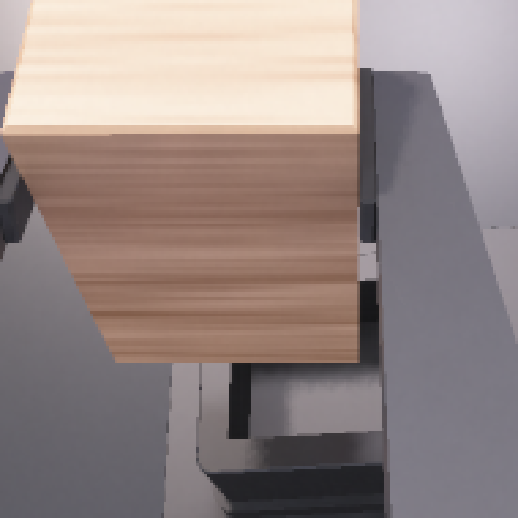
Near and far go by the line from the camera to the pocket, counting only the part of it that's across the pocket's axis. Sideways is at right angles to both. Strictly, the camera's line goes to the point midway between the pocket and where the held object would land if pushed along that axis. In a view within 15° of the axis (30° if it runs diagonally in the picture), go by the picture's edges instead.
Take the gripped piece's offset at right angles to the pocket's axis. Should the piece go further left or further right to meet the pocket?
right
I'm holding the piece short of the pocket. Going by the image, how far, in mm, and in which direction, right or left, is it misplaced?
12.6 mm, left
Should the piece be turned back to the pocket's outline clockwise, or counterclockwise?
counterclockwise
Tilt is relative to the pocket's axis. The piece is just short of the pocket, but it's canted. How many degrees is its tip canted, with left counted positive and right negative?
+5°
